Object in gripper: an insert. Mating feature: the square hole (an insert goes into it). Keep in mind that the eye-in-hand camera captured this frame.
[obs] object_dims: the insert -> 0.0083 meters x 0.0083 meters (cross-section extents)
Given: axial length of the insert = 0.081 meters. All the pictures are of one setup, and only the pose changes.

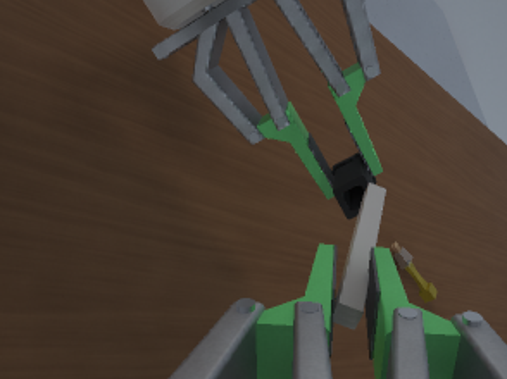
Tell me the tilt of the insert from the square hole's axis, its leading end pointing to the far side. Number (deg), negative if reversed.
-9.6

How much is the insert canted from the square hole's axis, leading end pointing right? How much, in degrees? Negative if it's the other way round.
10.6

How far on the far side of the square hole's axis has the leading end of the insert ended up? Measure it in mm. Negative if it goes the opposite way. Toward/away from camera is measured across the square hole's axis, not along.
-3.2

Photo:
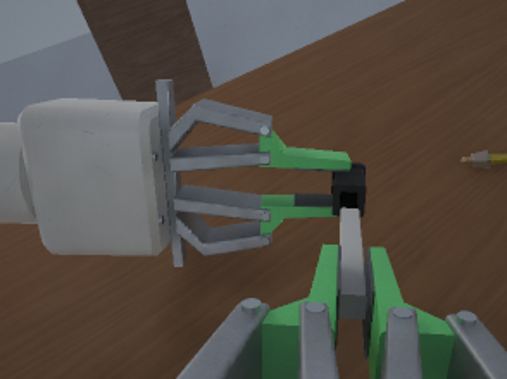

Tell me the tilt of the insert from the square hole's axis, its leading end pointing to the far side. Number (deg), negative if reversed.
0.0

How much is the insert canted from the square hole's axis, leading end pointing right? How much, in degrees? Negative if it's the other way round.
0.0

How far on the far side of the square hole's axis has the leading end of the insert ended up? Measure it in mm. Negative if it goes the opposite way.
0.0

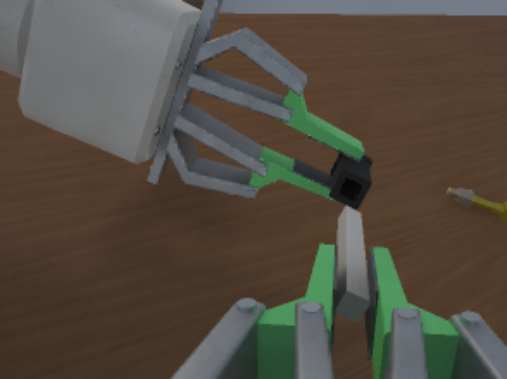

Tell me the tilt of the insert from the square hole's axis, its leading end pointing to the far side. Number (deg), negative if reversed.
2.1

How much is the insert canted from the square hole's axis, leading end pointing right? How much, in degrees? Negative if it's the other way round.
-1.3

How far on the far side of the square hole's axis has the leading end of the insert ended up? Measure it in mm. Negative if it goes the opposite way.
4.8

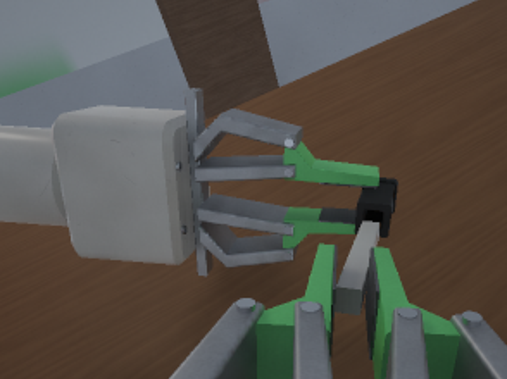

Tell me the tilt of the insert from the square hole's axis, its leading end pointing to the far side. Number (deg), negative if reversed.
5.4

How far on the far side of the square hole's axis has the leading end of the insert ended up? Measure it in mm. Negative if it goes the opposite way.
2.0

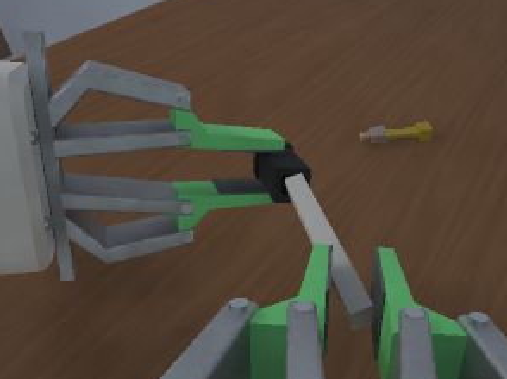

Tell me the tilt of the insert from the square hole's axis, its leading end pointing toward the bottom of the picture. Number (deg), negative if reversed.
-12.4

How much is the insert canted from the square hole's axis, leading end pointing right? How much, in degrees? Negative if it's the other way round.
-0.8

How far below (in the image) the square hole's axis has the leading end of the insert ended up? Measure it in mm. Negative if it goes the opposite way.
-2.7

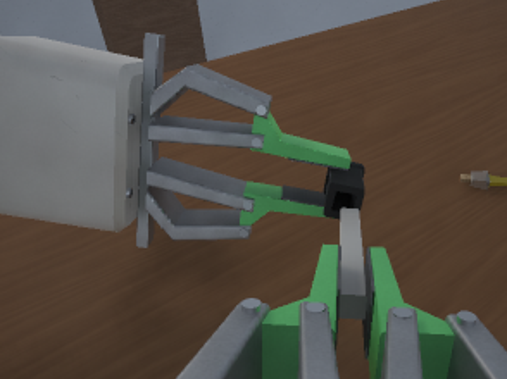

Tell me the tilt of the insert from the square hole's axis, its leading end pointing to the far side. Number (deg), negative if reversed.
0.0

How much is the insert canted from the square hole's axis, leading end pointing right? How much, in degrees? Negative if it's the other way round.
0.0

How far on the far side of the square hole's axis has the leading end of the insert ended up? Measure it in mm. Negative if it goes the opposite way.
6.4

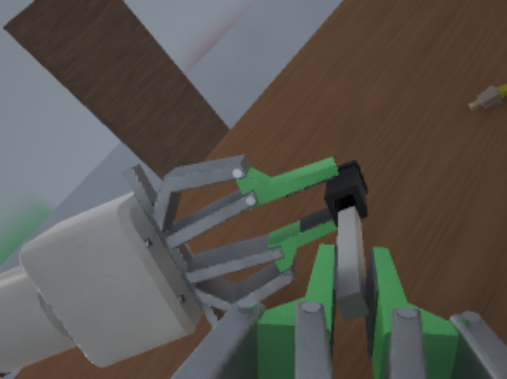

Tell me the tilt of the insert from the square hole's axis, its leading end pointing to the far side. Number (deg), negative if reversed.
0.2

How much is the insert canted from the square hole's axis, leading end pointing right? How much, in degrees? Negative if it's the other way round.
-0.2

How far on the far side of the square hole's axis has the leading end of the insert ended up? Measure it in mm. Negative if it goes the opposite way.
3.5
